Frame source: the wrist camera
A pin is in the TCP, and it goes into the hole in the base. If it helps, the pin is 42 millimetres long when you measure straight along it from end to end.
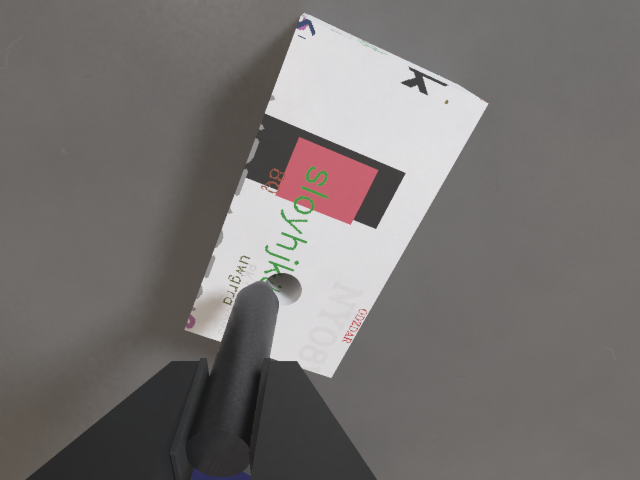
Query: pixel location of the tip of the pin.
[260, 289]
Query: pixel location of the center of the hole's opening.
[282, 289]
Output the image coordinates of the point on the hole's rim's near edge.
[285, 273]
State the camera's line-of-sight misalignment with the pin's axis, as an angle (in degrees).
33
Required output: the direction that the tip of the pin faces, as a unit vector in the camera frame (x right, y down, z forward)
[0.02, -0.43, 0.90]
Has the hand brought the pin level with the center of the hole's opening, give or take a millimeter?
no
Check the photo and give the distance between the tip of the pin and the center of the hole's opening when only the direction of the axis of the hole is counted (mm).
10.2
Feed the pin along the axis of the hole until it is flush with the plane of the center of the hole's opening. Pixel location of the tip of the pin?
[265, 265]
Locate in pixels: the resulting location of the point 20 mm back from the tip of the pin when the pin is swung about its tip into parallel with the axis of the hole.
[248, 351]
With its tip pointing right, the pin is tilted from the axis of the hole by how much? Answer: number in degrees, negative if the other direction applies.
2
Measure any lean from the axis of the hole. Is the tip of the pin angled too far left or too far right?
Too far right
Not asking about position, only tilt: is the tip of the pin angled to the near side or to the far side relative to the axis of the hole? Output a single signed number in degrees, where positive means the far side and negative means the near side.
1
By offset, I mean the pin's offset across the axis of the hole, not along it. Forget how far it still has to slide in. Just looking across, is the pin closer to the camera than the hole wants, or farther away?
closer
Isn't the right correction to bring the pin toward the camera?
No
